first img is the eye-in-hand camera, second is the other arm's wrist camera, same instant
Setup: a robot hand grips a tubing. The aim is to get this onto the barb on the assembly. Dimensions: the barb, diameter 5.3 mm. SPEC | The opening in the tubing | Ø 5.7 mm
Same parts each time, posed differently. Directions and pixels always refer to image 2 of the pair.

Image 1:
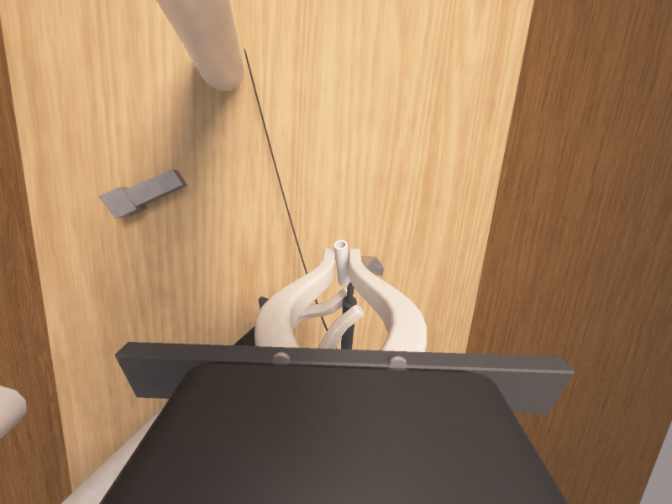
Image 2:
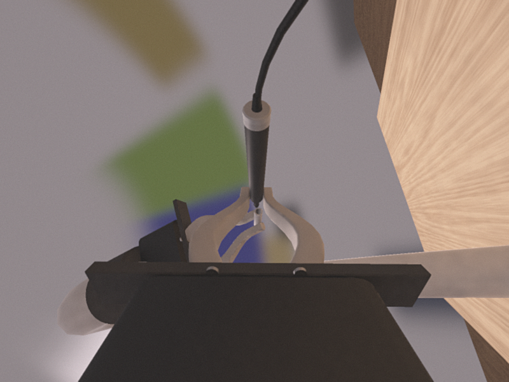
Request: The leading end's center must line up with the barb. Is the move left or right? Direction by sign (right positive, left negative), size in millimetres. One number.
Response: -2.0

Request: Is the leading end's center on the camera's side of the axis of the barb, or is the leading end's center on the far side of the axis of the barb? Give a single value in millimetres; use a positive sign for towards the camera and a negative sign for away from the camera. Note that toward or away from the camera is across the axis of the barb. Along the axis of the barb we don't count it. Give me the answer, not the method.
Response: 4.7

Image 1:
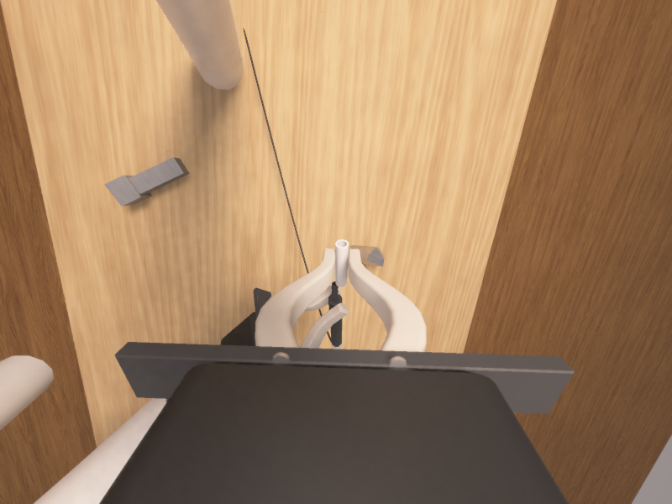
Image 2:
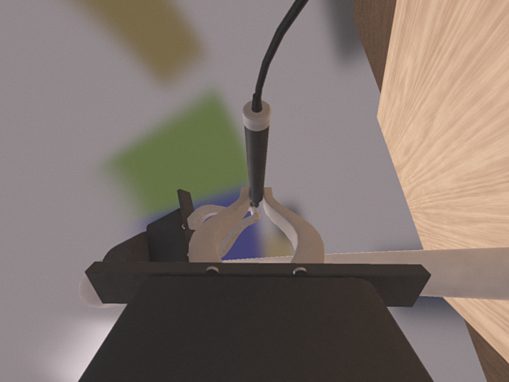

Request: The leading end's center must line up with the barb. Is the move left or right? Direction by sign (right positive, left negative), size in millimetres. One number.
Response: 3.8

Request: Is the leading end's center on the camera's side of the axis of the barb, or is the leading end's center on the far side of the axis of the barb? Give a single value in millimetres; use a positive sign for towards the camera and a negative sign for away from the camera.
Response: -3.8

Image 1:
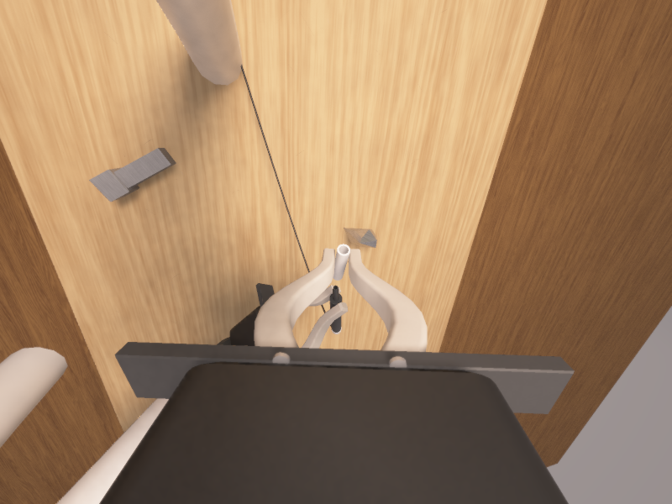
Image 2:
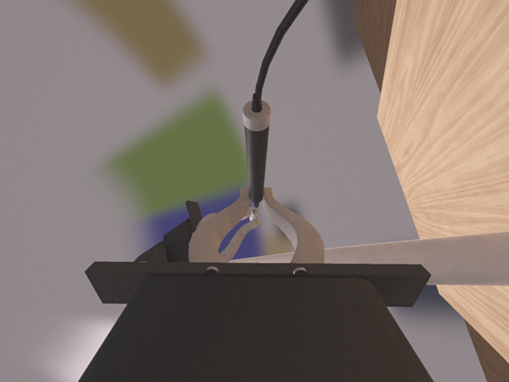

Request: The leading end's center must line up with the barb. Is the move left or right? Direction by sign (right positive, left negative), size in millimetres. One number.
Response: 0.7

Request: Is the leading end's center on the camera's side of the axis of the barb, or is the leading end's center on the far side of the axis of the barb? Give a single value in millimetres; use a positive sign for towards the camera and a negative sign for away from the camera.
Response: -1.2
